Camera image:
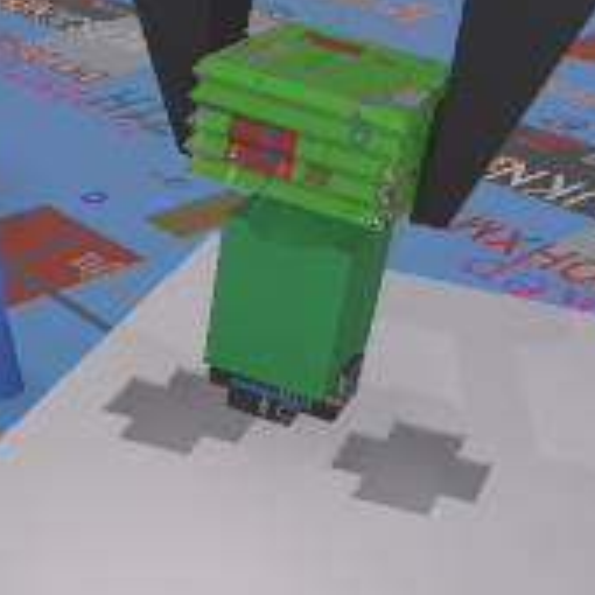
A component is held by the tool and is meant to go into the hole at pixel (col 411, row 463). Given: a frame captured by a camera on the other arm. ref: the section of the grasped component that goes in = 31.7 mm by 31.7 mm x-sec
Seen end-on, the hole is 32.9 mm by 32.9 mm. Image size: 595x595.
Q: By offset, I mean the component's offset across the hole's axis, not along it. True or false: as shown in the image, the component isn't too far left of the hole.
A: False
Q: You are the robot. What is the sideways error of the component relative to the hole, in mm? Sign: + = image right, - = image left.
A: -30.5 mm
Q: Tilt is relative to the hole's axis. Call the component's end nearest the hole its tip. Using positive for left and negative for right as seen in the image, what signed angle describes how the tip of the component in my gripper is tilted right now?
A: 7.3°
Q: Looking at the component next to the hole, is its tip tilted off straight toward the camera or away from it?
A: Its tip is tilted off toward the camera.
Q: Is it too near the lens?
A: No
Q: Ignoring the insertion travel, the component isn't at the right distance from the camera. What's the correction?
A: Bring it closer to the camera.
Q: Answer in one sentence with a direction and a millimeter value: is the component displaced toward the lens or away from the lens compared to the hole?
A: It is displaced 21.5 mm away from the lens.
